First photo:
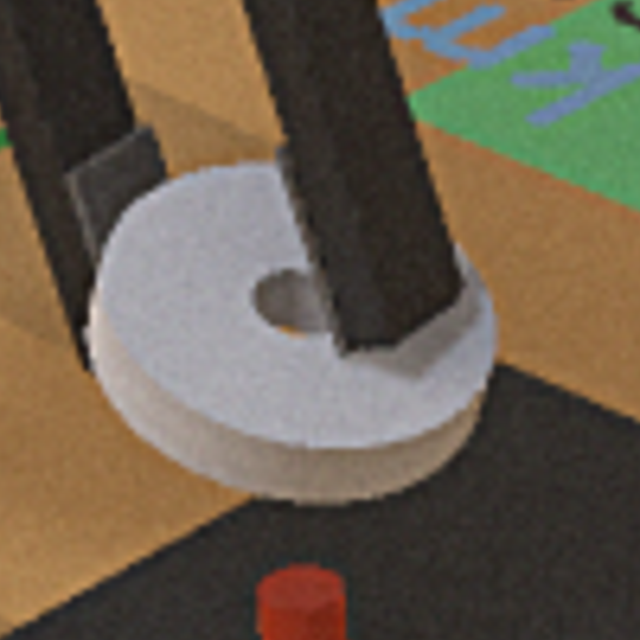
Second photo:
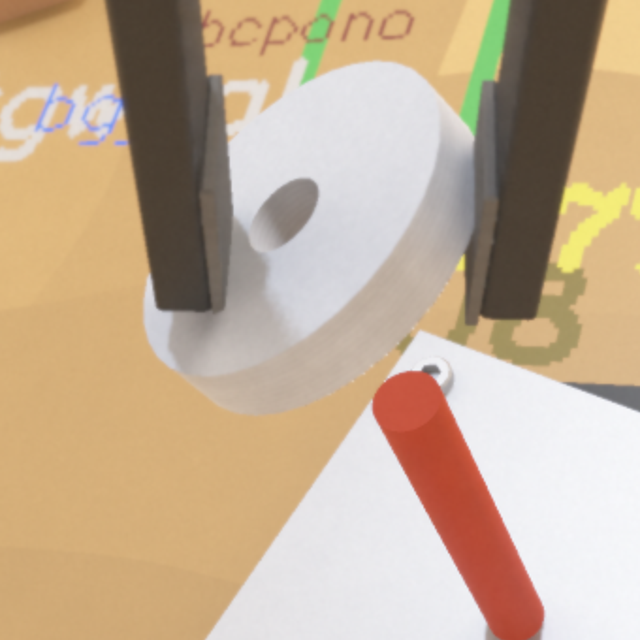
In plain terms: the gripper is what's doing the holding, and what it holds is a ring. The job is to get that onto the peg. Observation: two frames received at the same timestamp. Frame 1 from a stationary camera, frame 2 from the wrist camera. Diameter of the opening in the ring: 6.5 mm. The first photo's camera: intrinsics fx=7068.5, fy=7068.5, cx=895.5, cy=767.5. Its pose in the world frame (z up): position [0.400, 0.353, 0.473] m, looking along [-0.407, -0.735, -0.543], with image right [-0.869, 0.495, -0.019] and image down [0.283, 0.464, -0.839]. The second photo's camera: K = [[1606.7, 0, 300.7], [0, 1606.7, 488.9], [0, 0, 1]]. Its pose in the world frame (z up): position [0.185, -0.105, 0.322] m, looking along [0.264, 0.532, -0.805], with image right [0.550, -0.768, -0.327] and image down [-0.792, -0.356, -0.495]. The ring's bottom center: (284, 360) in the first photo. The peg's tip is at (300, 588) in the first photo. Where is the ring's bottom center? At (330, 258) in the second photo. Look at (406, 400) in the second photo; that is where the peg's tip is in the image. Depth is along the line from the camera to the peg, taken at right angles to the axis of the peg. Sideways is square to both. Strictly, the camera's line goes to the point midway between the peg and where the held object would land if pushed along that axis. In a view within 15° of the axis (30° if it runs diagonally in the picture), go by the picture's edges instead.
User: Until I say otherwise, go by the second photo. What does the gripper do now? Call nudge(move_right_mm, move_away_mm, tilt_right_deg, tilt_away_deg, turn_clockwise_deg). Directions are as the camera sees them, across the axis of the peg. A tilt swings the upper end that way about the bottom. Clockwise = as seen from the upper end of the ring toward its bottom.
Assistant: nudge(0.2, -0.7, 17, -13, 0)
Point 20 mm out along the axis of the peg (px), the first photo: (281, 340)
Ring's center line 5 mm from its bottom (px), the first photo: (298, 309)
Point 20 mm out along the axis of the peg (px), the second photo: (331, 253)
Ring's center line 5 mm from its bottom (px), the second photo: (288, 218)
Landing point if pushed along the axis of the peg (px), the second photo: (401, 396)
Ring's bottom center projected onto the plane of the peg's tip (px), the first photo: (302, 593)

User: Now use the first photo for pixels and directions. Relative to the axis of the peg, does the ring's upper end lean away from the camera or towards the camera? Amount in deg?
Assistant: Towards, 16°
